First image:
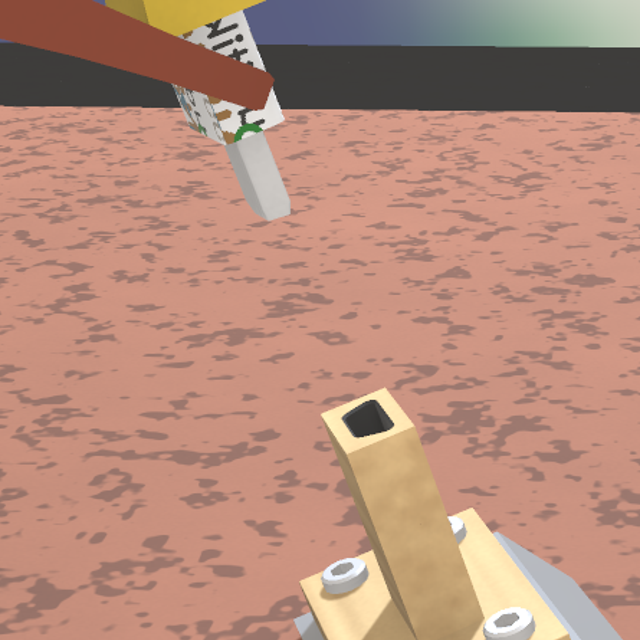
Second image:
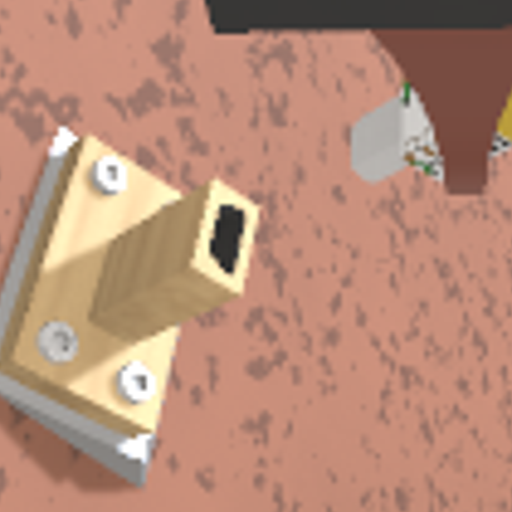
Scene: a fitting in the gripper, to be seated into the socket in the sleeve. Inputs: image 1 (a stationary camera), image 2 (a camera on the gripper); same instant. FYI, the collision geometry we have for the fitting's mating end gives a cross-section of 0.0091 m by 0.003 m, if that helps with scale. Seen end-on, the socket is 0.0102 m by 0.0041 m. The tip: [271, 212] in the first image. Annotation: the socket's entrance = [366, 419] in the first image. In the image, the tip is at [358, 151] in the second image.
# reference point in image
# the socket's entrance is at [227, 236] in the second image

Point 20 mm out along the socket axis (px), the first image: [308, 264]
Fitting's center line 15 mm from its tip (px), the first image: [220, 85]
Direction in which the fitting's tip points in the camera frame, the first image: [0.30, 0.87, 0.40]
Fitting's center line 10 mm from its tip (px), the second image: [420, 116]
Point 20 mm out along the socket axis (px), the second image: [328, 182]
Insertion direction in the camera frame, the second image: [-0.75, 0.42, 0.51]
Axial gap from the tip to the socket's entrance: 27.0 mm
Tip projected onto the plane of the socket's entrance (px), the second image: [217, 228]
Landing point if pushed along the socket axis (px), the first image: [351, 424]
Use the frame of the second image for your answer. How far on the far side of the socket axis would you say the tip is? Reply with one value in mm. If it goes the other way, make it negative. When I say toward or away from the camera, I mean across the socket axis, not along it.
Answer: -0.9
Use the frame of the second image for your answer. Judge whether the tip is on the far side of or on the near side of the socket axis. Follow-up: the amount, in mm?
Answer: Near side, 0.9 mm
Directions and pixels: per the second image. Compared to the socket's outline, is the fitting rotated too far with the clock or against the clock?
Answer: against
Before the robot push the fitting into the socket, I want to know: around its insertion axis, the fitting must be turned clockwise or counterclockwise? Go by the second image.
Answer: Clockwise
